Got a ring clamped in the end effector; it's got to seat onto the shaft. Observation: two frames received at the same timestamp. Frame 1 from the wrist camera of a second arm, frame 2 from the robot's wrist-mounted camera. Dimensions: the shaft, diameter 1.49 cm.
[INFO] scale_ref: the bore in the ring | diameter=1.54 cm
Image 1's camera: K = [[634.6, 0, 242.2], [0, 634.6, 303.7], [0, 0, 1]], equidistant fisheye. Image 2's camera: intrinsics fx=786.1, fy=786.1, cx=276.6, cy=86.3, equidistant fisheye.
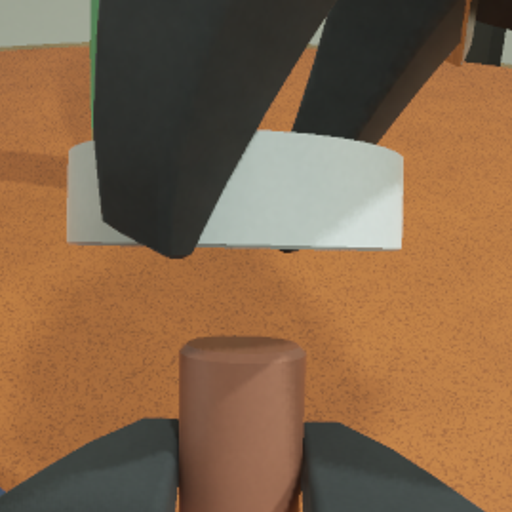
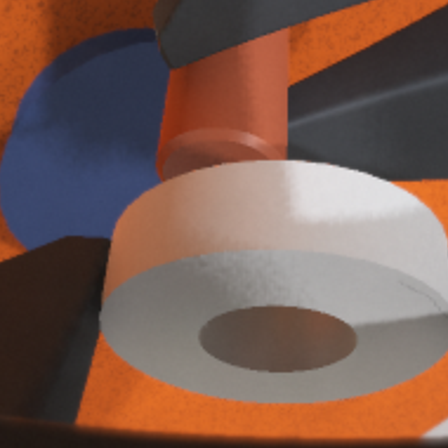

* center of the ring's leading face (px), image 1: [234, 246]
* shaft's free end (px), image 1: [243, 343]
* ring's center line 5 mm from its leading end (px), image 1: [235, 198]
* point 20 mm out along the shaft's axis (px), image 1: [246, 171]
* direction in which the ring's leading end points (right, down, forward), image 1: [-0.02, 0.99, 0.10]
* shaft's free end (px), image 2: [220, 176]
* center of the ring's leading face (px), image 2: [279, 261]
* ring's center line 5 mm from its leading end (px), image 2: [278, 304]
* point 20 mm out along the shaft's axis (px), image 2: [207, 337]
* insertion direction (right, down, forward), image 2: [0.02, -0.72, 0.69]
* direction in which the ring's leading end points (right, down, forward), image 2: [0.02, -0.72, 0.69]
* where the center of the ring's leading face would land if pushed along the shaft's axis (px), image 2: [282, 174]
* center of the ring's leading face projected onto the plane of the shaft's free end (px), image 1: [231, 354]
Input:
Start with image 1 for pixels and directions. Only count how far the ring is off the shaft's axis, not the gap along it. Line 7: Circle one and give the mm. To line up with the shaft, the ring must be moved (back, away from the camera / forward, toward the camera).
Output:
Back, away from the camera, 7 mm
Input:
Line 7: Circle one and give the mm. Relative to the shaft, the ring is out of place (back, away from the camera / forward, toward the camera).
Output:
Forward, toward the camera, 7 mm
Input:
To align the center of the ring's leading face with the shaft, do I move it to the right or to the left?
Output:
right
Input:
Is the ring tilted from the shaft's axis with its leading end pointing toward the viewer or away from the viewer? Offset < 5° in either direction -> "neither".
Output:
neither
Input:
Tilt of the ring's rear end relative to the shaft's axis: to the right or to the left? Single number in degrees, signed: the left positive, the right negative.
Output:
0
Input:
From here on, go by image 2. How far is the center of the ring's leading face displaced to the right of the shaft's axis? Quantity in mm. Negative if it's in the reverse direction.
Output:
+7
